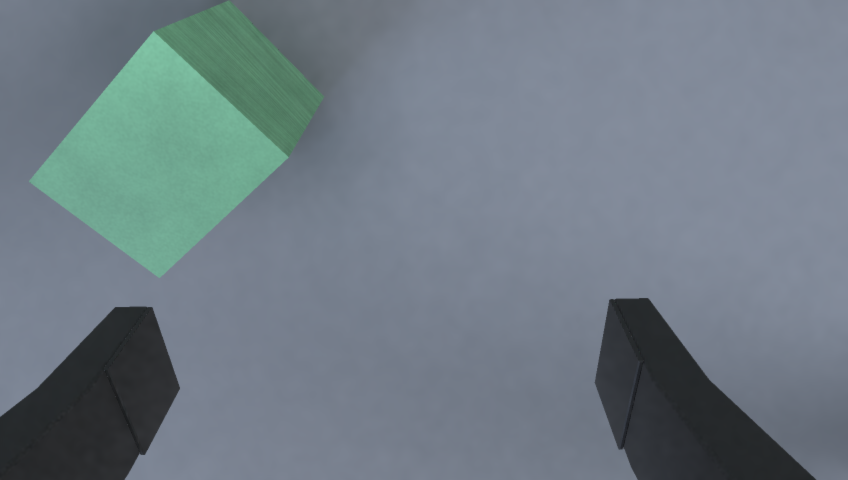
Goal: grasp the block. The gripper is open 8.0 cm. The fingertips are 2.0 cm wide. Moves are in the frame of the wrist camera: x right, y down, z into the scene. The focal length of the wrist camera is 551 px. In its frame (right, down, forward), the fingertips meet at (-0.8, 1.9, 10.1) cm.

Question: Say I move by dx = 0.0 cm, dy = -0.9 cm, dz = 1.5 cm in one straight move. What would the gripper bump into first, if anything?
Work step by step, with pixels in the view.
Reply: Path of the gripper's tip: (382, 345) to (388, 289)
Height above the table: 9.1 cm to 7.4 cm
Nothing is in the way.
Answer: Nothing

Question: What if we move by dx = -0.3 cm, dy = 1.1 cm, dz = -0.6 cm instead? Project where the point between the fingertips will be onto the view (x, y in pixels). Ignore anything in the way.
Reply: (361, 415)

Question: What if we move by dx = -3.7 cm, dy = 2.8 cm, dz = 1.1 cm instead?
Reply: (206, 471)

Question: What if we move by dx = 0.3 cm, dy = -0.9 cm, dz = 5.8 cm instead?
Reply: (407, 277)

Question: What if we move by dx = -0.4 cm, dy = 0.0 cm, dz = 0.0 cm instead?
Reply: (360, 345)

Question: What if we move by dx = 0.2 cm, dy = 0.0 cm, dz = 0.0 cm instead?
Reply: (393, 345)

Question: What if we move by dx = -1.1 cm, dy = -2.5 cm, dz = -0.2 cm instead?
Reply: (318, 212)

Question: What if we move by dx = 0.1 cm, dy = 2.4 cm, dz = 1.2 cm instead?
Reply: (394, 451)

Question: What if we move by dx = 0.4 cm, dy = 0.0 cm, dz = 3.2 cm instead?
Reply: (407, 320)
